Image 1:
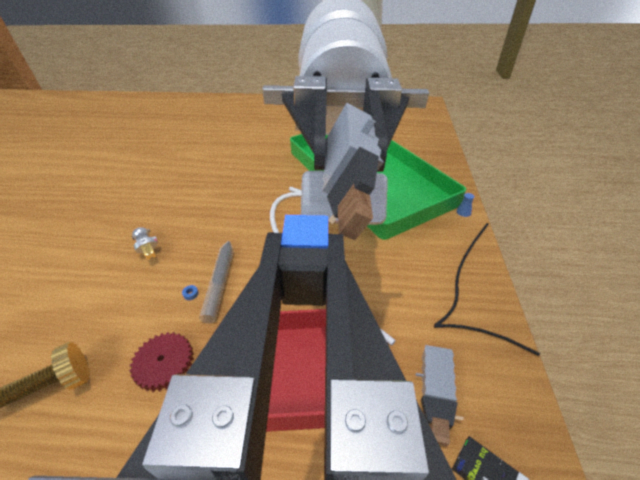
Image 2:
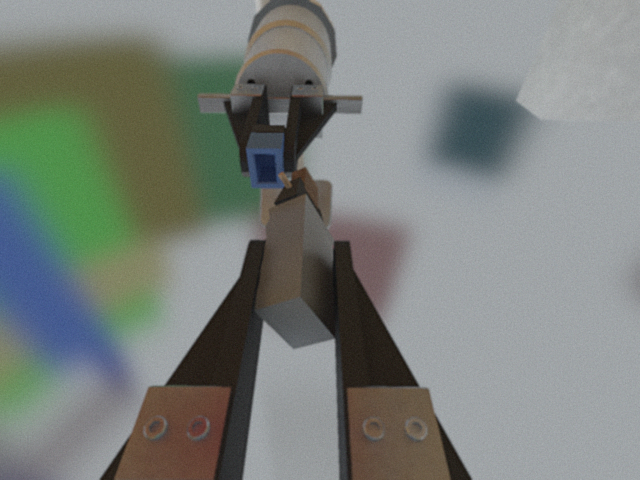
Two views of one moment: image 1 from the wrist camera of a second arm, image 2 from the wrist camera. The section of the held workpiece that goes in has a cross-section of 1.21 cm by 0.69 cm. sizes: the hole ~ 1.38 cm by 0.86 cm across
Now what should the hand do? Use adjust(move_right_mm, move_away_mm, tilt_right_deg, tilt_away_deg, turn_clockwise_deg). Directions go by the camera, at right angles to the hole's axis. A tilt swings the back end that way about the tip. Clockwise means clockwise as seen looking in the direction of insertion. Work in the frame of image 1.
adjust(-17.3, 4.3, 0, 0, 26)
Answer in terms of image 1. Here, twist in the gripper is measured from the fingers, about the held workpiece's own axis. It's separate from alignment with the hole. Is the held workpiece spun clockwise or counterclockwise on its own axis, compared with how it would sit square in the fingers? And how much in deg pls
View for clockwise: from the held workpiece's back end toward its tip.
Counterclockwise, 26 deg
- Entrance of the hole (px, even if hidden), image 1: (307, 236)
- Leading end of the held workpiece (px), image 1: (355, 227)
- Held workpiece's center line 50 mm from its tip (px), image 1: (349, 154)
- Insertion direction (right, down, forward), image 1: [-0.02, 0.69, -0.72]
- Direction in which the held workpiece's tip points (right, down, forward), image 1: [-0.02, 0.69, -0.72]
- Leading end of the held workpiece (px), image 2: (305, 179)
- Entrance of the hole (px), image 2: (265, 169)
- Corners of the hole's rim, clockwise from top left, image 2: (254, 154), (274, 155), (276, 182), (257, 182)
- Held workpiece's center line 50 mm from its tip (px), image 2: (300, 260)
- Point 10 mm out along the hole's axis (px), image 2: (262, 182)
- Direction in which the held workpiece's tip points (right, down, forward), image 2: [0.00, -0.68, 0.73]
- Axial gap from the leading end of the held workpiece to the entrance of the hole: 0.2 mm
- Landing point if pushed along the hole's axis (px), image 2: (305, 179)
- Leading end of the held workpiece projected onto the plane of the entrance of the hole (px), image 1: (355, 227)
